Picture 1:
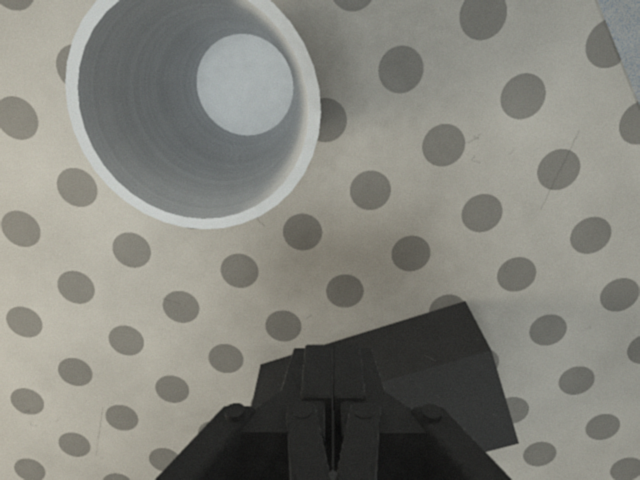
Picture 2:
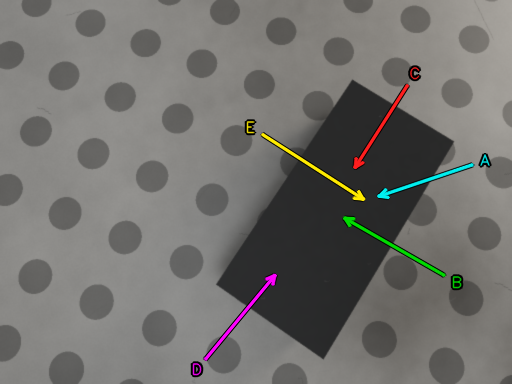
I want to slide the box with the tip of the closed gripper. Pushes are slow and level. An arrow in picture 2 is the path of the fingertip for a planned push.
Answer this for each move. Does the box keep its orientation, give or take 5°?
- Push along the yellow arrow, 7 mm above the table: No
